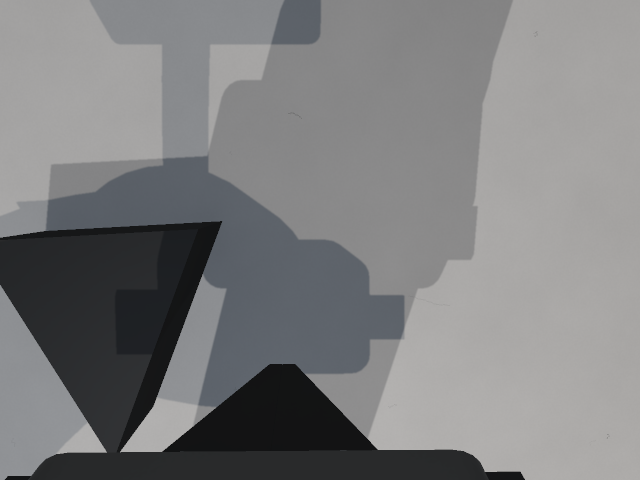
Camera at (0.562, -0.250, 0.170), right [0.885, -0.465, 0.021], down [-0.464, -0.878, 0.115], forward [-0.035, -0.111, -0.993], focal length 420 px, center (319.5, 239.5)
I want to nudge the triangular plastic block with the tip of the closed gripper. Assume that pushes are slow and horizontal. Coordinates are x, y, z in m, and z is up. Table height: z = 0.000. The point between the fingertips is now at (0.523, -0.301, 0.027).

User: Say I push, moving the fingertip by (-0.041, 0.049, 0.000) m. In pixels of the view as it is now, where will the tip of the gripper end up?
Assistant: (111, 307)

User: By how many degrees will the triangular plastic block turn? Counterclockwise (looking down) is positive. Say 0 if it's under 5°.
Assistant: 0
